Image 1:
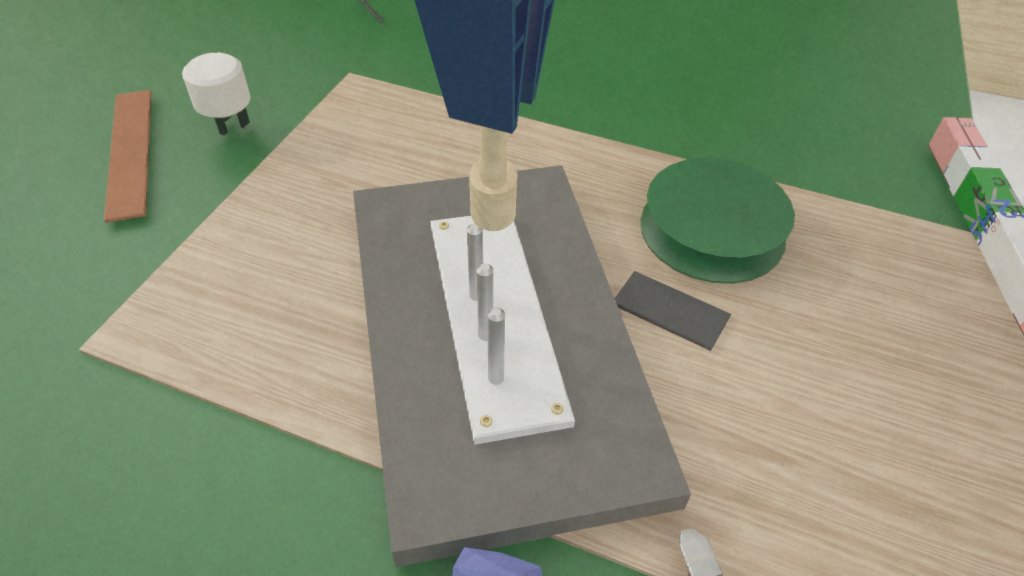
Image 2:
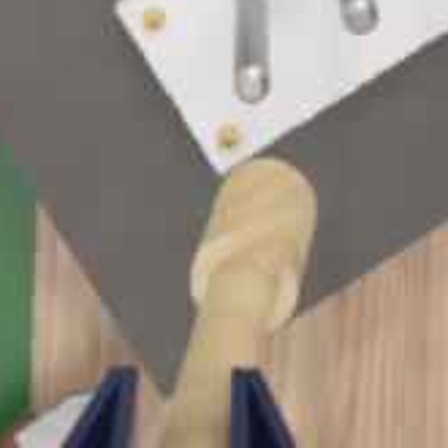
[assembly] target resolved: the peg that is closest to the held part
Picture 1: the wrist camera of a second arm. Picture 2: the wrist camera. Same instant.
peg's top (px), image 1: x=496, y=311
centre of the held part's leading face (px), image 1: x=493, y=213
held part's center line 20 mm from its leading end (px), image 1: x=493, y=171
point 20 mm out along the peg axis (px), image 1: x=496, y=273
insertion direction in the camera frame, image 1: [-0.02, 0.66, 0.75]
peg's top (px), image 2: x=251, y=89
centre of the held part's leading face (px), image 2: x=268, y=204
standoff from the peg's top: 44.3 mm
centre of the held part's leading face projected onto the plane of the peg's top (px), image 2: x=263, y=77
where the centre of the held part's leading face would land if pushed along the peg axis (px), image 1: x=493, y=306
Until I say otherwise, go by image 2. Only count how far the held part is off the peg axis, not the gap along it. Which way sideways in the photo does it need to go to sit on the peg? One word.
left
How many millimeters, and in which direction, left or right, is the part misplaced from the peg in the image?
2.0 mm, right
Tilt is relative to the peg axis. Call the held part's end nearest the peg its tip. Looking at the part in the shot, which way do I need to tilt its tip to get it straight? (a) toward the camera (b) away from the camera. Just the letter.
b
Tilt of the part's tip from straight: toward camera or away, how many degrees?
Toward, 4°
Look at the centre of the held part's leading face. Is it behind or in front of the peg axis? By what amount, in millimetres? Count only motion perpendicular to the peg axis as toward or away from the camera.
1.8 mm in front
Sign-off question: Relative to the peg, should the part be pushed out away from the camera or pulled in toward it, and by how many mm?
Out away from the camera, 1.8 mm
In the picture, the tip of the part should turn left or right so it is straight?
left
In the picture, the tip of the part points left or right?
right
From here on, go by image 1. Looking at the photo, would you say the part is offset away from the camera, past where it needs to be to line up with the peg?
Yes
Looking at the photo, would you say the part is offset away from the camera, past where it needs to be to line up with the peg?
Yes
